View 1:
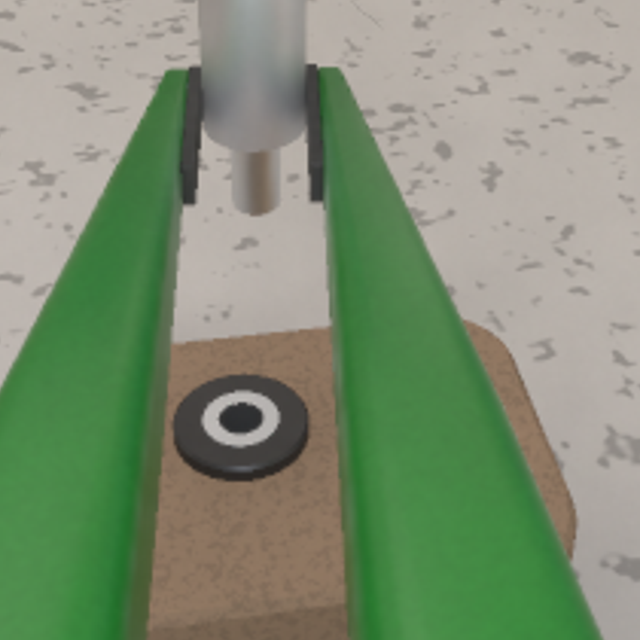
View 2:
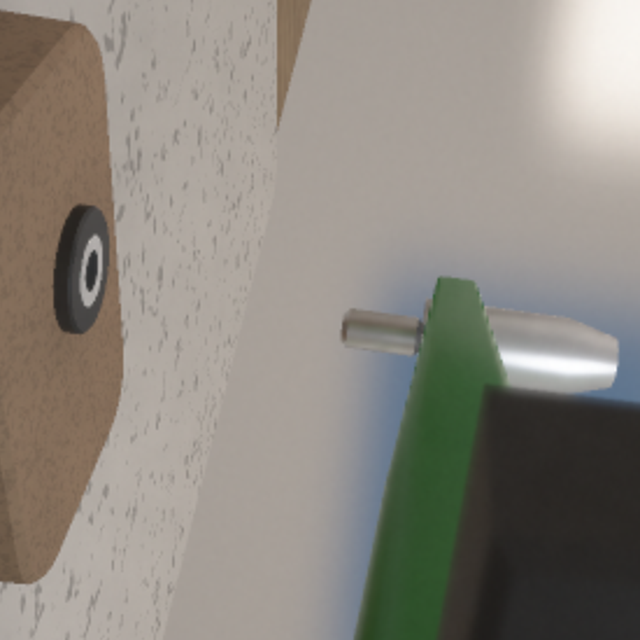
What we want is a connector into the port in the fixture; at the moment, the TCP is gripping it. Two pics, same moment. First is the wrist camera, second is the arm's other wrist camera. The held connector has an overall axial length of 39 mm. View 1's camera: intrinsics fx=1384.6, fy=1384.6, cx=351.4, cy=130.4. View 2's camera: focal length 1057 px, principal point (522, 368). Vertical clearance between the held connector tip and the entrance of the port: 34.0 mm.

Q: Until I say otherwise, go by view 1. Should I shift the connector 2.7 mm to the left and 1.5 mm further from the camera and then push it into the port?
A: Yes. It's already straight, so go ahead.
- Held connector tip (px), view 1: (256, 206)
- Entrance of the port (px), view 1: (241, 418)
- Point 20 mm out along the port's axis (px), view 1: (236, 295)
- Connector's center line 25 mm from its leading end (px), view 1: (251, 9)
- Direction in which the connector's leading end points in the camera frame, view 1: [-0.02, 0.84, 0.54]
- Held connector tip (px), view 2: (342, 327)
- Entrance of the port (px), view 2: (91, 271)
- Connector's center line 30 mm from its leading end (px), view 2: (554, 355)
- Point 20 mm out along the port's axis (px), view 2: (242, 291)
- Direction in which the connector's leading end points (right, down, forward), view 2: [-0.98, -0.13, -0.13]
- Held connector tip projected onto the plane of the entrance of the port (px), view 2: (89, 293)
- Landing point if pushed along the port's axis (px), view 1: (262, 425)
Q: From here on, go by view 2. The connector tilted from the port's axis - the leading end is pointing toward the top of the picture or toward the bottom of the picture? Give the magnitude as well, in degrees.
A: 0.0 deg
